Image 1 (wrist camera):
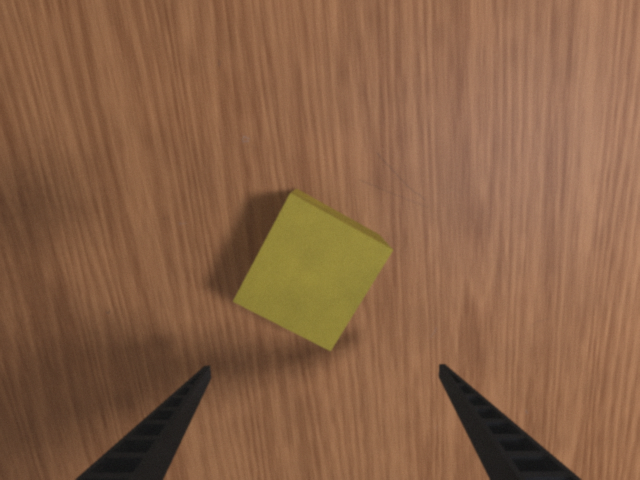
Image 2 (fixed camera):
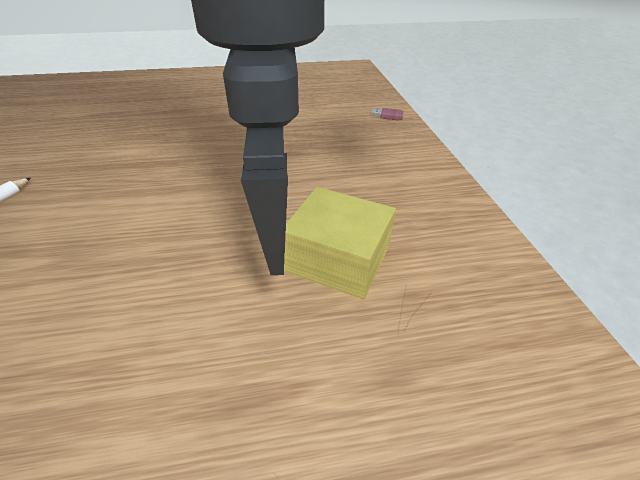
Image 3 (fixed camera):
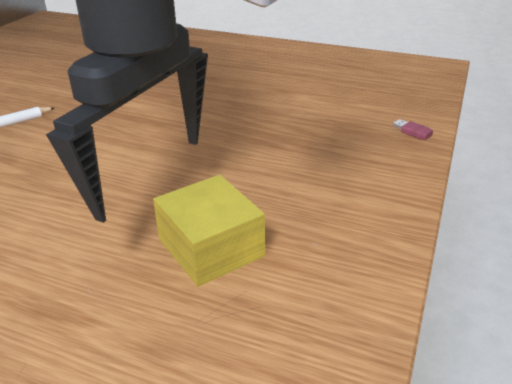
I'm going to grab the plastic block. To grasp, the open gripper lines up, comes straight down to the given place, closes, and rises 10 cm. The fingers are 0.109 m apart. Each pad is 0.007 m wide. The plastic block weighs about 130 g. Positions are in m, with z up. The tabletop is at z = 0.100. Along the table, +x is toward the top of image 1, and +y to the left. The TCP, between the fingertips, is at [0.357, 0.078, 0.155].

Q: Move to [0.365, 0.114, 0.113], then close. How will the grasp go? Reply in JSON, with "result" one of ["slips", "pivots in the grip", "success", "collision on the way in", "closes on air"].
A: {"result": "slips"}
